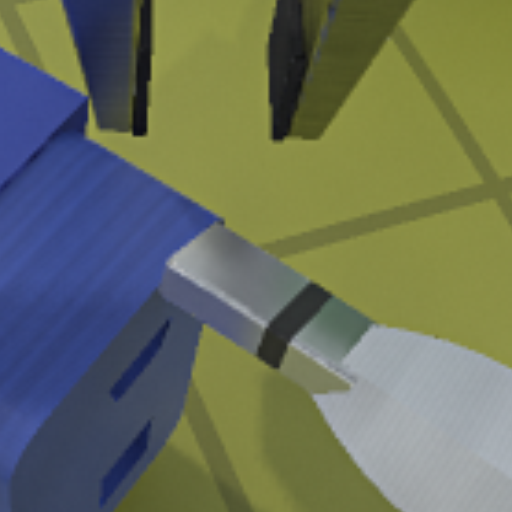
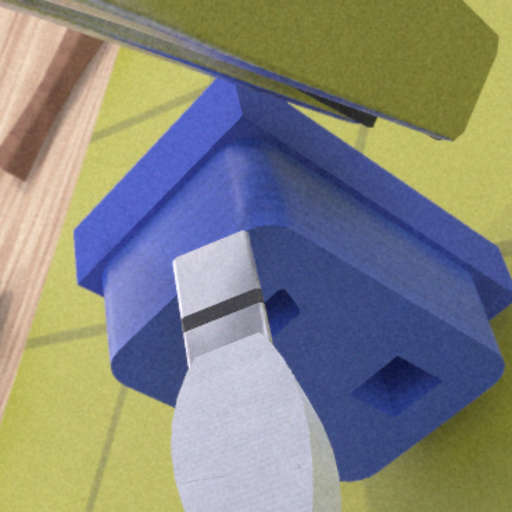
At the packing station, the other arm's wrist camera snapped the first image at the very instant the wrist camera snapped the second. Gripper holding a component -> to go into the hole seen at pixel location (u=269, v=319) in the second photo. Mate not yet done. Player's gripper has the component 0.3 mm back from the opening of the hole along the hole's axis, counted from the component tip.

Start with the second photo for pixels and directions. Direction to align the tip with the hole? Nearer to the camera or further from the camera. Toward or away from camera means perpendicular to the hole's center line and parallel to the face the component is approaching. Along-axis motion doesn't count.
further
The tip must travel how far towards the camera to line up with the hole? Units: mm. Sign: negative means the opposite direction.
-12.5
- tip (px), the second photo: (216, 256)
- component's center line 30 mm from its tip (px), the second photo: (254, 457)
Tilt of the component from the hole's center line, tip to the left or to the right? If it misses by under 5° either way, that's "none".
none
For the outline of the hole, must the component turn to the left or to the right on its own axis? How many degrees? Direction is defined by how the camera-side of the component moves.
left, 26°
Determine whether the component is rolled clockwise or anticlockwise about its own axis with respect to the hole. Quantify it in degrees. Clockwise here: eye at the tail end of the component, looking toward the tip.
clockwise, 26°
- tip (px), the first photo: (184, 260)
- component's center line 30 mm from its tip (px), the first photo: (483, 456)
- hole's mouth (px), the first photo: (139, 364)
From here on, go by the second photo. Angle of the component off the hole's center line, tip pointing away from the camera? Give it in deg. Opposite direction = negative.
0
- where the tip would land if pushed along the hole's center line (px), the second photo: (216, 254)
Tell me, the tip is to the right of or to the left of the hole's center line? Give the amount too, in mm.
left, 4.7 mm
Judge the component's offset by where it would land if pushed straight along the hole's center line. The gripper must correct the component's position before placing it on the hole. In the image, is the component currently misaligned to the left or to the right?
To the left
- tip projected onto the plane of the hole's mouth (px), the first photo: (180, 258)
